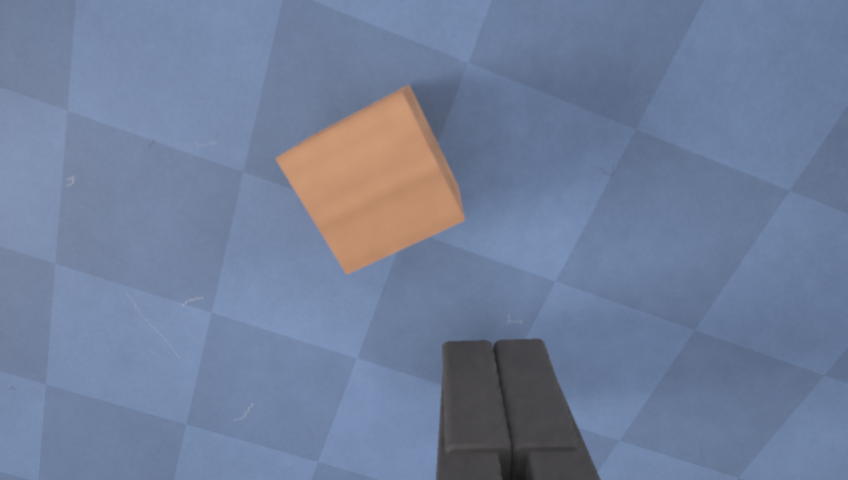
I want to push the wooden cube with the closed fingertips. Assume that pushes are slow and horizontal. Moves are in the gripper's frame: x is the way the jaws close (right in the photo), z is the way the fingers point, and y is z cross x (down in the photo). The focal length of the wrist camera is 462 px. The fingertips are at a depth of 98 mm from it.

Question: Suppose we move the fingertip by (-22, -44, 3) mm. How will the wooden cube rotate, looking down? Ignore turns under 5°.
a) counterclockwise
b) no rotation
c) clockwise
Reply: c
